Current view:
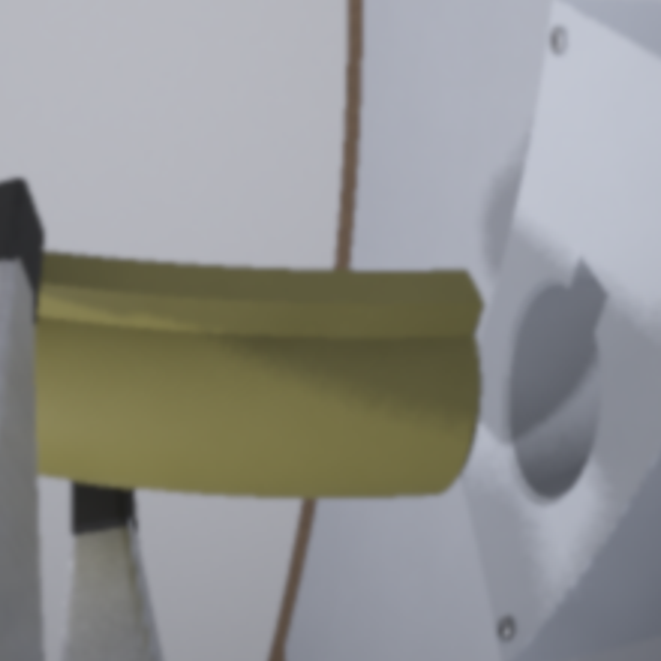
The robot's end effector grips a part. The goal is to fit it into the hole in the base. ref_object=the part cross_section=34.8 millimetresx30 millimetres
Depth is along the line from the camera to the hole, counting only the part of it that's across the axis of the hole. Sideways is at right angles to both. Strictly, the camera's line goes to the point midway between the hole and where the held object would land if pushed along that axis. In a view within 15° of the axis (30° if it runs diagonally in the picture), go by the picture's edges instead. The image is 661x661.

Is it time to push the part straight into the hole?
Yes. It's lined up and straight, so push it straight in.
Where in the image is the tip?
(447, 394)
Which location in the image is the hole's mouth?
(544, 392)
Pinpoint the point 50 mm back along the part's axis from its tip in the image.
(102, 382)
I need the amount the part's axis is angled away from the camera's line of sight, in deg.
71 degrees
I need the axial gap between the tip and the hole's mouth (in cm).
1.6 cm
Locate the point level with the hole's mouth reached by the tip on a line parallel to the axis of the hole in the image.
(542, 387)
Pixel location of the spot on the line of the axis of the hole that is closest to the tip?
(449, 400)
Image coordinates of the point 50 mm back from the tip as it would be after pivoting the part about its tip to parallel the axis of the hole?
(102, 384)
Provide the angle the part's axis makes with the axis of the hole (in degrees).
0 degrees
